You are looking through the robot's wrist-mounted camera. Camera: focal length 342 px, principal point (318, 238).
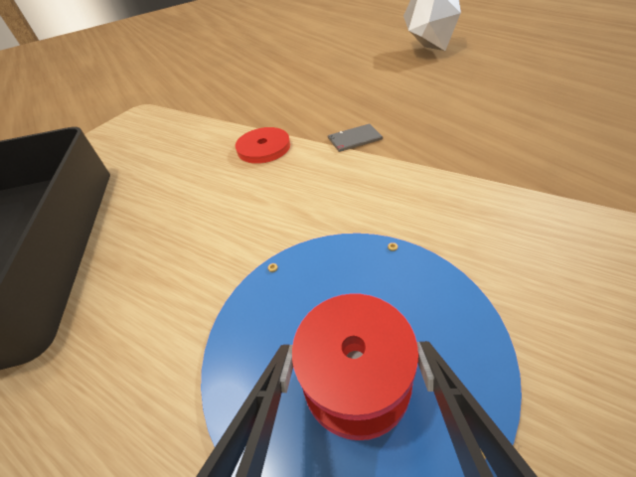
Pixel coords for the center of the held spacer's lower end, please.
(354, 354)
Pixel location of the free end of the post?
(355, 360)
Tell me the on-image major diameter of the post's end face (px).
21
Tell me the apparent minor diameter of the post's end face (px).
20
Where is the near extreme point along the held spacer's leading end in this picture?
(357, 420)
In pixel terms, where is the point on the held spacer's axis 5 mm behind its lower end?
(353, 348)
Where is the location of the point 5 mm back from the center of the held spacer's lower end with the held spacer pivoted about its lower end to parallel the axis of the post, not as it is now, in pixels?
(354, 348)
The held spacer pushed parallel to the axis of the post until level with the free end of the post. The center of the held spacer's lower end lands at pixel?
(354, 359)
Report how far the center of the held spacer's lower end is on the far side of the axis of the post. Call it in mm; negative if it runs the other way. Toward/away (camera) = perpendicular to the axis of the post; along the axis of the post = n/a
1
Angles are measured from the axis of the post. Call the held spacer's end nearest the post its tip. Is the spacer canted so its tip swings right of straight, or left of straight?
Right
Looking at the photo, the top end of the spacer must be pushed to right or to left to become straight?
right
